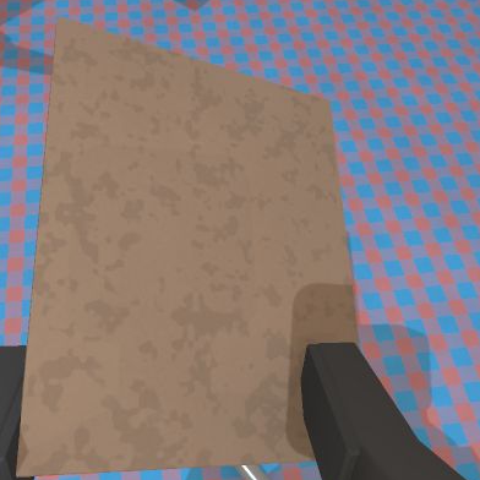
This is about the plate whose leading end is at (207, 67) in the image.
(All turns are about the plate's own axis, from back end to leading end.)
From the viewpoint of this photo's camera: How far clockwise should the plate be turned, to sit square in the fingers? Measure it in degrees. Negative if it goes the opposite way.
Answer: -21

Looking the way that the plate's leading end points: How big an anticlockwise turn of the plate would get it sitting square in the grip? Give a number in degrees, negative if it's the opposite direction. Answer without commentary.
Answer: 21

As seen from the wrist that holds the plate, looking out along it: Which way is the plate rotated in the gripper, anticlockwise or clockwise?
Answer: Clockwise
